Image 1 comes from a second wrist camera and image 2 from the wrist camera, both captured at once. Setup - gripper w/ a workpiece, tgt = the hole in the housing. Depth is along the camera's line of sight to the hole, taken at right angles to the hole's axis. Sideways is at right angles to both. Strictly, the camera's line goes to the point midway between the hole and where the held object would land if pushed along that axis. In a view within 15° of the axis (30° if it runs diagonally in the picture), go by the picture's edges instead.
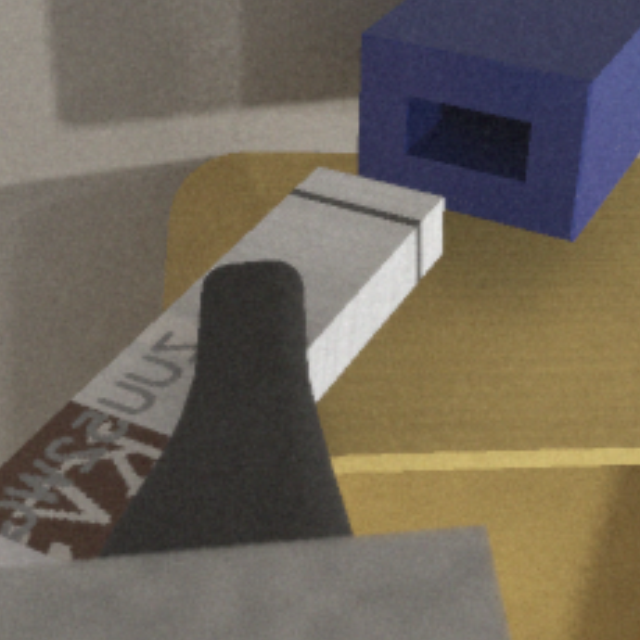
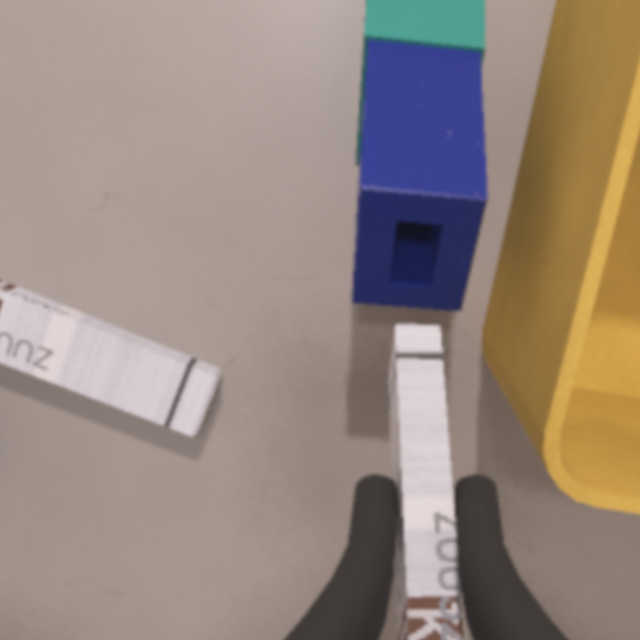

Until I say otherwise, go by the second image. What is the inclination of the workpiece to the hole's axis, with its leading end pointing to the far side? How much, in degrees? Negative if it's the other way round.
-1

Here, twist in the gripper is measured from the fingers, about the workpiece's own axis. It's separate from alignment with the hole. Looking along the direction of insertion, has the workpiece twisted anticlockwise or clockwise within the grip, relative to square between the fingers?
clockwise

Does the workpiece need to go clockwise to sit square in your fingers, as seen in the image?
No

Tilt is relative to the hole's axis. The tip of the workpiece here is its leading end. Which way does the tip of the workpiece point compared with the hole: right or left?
Left

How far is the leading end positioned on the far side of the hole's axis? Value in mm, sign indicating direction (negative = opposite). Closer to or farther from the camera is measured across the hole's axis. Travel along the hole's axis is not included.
1.6

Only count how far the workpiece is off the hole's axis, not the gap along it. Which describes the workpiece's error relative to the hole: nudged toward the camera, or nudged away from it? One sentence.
It's nudged away from the camera.
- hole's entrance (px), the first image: (465, 138)
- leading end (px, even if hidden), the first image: (382, 206)
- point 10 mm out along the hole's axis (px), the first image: (434, 170)
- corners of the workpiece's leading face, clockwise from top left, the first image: (327, 170), (440, 198), (438, 243), (328, 214)
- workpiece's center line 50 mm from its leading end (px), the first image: (138, 464)
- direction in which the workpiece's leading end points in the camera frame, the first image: [0.50, -0.50, 0.70]
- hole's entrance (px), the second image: (414, 255)
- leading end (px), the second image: (413, 350)
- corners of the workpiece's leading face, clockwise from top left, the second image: (399, 324), (435, 325), (425, 374), (392, 374)
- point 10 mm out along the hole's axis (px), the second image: (414, 296)
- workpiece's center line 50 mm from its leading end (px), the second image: (428, 623)
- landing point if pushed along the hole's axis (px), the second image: (413, 261)
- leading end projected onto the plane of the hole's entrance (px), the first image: (454, 135)
